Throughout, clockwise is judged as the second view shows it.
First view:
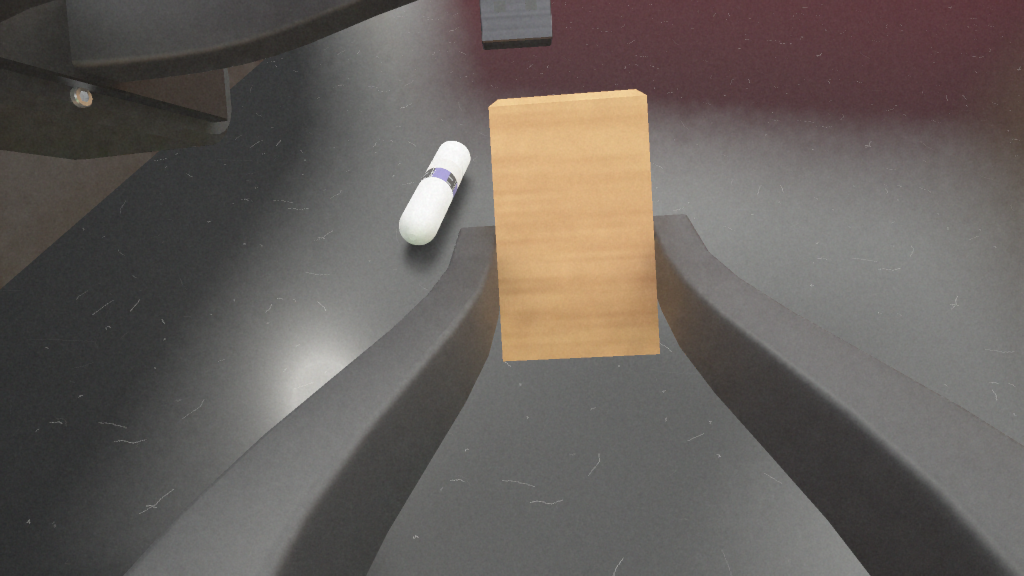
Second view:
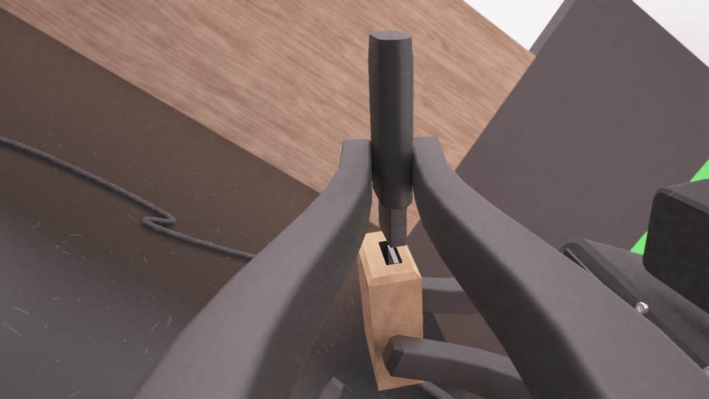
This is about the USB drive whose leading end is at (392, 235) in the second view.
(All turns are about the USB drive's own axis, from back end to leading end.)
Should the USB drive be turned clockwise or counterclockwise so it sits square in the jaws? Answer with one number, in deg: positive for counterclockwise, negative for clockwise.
-14
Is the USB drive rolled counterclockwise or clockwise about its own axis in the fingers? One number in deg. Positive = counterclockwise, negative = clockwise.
14
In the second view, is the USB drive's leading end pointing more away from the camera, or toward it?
Away
